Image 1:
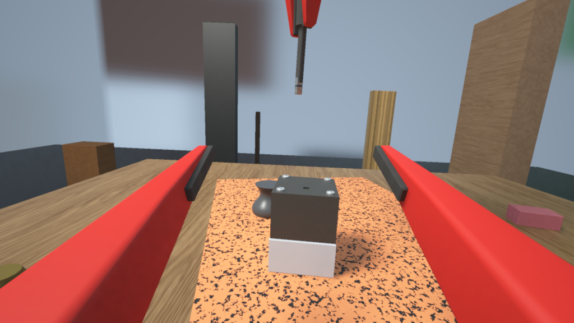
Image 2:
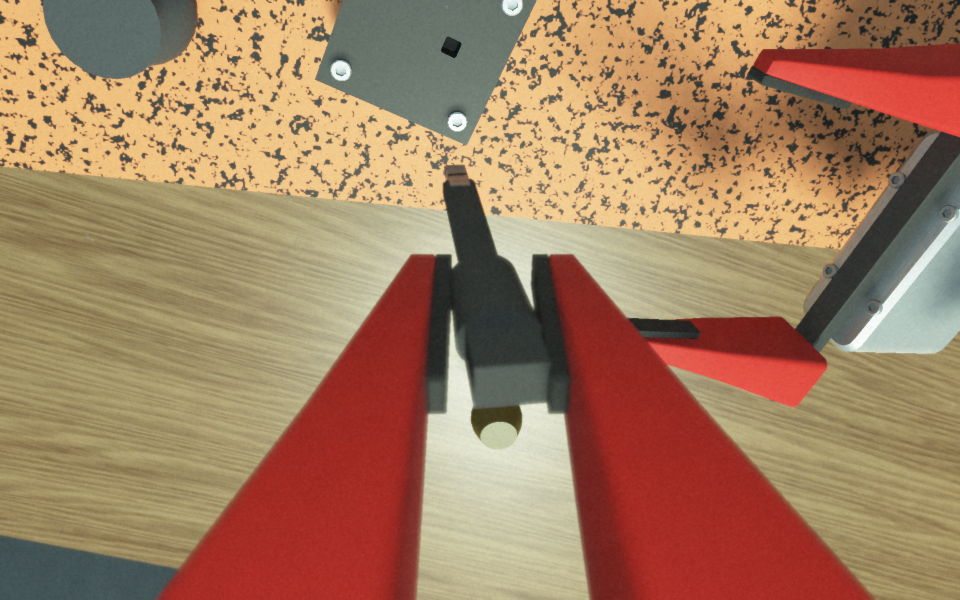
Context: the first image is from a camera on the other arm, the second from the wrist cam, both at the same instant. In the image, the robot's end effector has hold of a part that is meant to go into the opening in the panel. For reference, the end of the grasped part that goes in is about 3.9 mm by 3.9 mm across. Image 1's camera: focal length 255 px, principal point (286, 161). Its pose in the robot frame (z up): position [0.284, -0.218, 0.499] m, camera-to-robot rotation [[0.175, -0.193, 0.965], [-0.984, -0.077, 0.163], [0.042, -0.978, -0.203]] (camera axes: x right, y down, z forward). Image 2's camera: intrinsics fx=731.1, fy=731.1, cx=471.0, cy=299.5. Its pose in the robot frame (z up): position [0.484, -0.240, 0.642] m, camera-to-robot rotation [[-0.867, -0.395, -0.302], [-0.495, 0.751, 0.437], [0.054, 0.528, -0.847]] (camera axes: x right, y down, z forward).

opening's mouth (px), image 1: (306, 188)
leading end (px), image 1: (298, 94)
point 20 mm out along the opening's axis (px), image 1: (307, 160)
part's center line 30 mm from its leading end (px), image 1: (301, 44)
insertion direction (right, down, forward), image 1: [-0.04, 0.98, 0.20]
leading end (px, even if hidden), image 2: (454, 173)
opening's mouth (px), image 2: (451, 47)
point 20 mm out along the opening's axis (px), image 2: (453, 67)
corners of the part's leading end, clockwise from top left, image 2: (446, 165), (463, 164), (463, 180), (446, 181)
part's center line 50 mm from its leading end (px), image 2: (492, 312)
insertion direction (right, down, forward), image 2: [-0.05, -0.53, 0.85]
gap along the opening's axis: 0.0636 m
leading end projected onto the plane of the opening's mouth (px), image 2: (446, 82)
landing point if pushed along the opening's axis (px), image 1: (293, 188)

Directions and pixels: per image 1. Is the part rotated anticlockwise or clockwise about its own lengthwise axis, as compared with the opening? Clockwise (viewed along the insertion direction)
anticlockwise

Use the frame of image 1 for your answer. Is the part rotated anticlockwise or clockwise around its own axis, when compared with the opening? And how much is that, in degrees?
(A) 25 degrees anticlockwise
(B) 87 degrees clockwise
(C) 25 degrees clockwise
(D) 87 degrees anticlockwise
A

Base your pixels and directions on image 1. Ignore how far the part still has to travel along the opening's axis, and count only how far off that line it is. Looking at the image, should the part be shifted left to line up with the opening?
No

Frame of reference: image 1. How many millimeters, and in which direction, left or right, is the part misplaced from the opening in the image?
9.0 mm, left

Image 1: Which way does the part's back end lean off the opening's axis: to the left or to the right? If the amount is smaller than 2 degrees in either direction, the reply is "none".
none

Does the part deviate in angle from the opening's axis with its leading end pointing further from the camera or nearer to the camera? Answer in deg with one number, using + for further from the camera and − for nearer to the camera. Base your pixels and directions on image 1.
4

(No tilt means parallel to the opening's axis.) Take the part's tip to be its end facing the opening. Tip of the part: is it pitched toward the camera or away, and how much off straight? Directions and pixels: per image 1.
Away, 4°

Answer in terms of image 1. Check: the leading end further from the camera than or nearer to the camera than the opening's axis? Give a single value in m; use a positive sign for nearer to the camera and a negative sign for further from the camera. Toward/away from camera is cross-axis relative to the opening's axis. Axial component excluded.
0.0024

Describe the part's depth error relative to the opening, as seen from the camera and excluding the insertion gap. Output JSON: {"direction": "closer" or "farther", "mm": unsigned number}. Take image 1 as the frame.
{"direction": "closer", "mm": 2.4}
